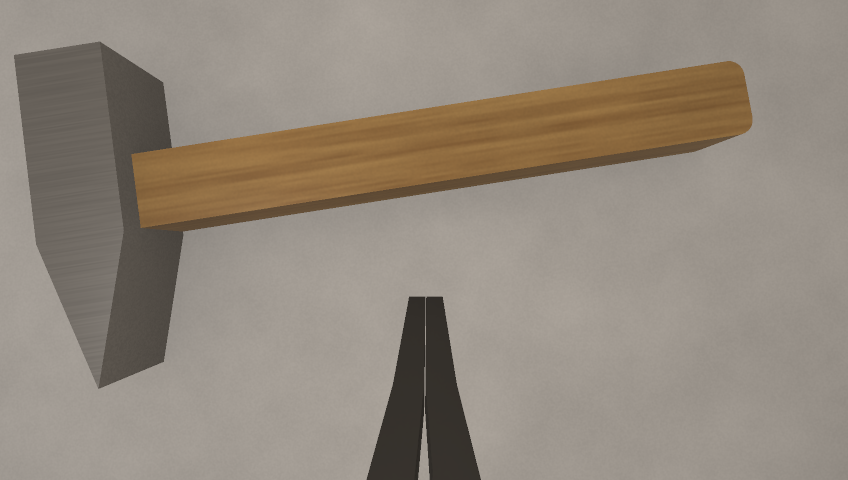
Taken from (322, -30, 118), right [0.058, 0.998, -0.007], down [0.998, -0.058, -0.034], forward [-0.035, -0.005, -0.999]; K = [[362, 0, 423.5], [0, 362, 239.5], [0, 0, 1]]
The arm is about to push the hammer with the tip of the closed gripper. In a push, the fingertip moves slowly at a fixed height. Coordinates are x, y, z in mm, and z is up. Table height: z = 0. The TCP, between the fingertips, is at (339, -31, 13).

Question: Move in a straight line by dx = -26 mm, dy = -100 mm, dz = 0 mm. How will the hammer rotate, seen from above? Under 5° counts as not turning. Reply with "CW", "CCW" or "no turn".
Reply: CW

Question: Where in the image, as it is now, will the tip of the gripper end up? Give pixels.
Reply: (82, 240)
